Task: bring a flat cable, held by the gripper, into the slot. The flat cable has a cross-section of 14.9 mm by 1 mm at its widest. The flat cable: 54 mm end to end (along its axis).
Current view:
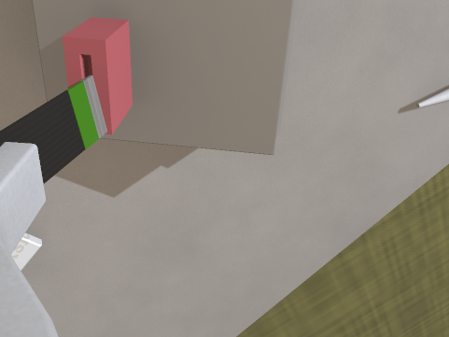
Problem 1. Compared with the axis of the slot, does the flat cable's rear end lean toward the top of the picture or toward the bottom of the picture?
down

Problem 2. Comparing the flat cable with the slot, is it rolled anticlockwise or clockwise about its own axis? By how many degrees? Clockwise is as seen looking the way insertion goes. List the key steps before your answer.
Across its tip, its midline runs from x=91, y=75 to x=106, y=131
Matched to the slot, that would run from x=95, y=75 to x=101, y=131
So it's rolled about 10° anticlockwise
Answer: anticlockwise, 10°

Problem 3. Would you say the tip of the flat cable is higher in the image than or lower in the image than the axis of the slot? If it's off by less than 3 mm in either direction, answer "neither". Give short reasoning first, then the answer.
Tip at x=98, y=104, slot at x=88, y=88
Gap along the axis ≈ 0.3 mm
Pushed straight in, it lands at x=99, y=104
Its miss has a component of 15.4 px toward the bottom of the picture
Scale that way ≈ 3.87 px/mm
Offset = 15.4 / 3.87 = 4.0 mm
Answer: lower
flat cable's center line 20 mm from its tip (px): x=48, y=140
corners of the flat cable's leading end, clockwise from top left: x=89, y=75, x=92, y=75, x=107, y=131, x=104, y=131
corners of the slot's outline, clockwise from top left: x=80, y=55, x=89, y=56, x=95, y=119, x=87, y=118
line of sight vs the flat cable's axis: 41°
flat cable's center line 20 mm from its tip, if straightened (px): x=68, y=140
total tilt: 14°
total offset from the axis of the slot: 4.6 mm
